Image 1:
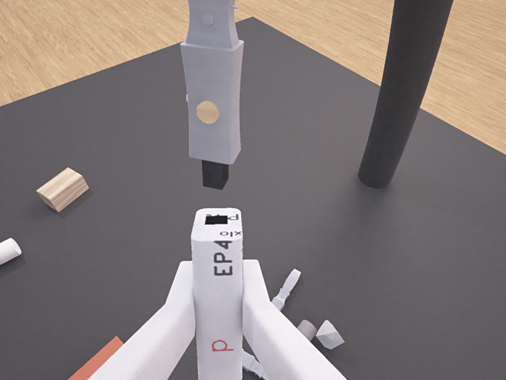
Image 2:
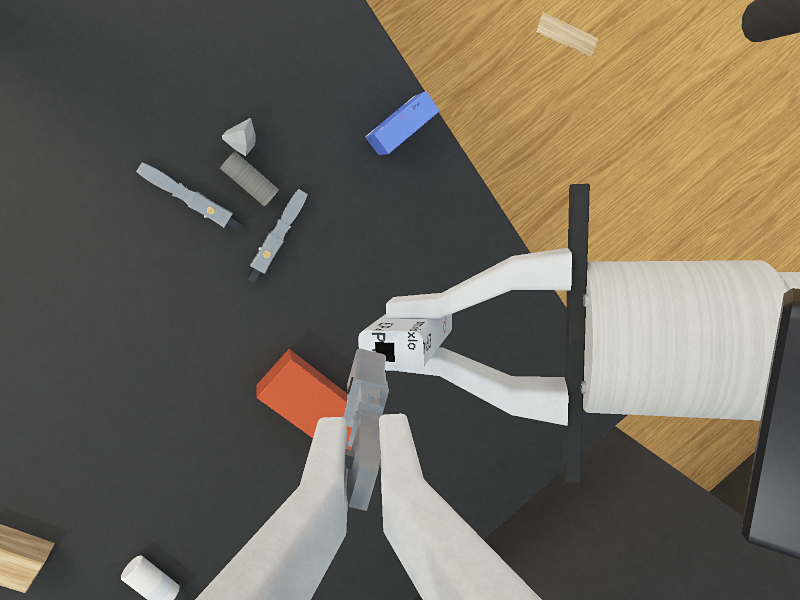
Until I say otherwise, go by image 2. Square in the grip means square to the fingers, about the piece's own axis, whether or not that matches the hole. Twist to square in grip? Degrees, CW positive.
-17°
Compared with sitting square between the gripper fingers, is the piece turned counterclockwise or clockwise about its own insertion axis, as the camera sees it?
Clockwise
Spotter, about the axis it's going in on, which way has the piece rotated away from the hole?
Clockwise
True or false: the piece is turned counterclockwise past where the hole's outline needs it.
False
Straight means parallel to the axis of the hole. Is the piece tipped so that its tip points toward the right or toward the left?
Its tip points toward the left.
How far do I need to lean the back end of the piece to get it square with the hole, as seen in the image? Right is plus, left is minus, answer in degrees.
-19°
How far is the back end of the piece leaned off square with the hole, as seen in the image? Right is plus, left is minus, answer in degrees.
19°
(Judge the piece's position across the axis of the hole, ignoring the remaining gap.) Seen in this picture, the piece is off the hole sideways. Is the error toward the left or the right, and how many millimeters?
Toward the left, 3.0 mm
